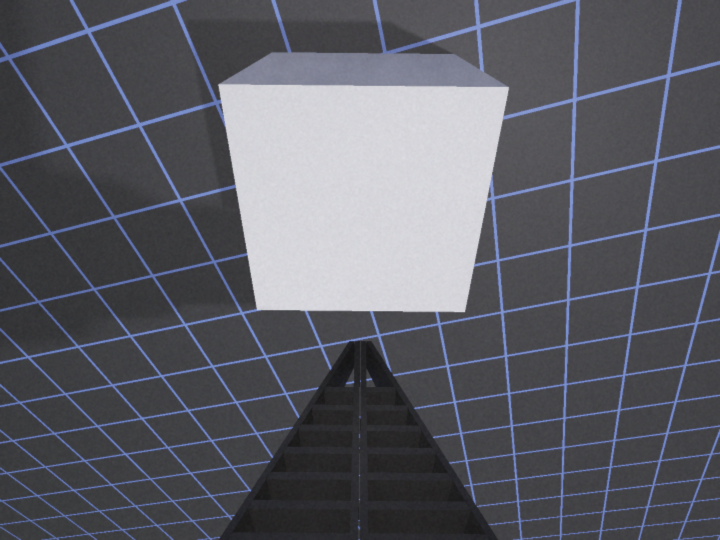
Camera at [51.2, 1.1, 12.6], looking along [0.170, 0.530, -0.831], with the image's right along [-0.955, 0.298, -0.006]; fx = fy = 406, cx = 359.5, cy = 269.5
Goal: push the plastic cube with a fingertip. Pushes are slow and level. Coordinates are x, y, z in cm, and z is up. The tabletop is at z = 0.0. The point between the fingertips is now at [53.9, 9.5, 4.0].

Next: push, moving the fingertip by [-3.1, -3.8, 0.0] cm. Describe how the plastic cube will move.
It slides, and turns counterclockwise by about 25° (seen from above).
